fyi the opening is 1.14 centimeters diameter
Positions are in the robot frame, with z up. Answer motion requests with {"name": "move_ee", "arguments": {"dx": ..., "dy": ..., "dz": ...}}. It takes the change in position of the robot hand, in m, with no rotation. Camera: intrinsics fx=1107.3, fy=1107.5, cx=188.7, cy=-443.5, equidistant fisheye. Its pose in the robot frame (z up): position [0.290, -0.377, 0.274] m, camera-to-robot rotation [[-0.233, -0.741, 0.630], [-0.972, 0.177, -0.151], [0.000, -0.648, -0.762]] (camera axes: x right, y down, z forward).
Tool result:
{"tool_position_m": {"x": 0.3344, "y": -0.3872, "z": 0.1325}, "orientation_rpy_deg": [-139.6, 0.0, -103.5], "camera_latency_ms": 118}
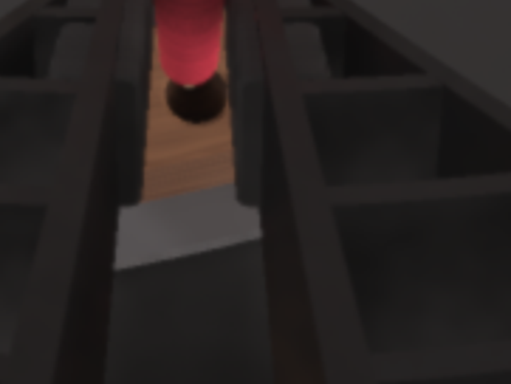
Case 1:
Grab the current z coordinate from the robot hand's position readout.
0.1325
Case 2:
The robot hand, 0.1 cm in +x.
{"name": "move_ee", "arguments": {"dx": 0.0010, "dy": 0.0000, "dz": 0.0000}}
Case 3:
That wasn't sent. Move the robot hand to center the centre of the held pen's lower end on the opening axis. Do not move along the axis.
{"name": "move_ee", "arguments": {"dx": -0.0002, "dy": -0.0013, "dz": 0.0000}}
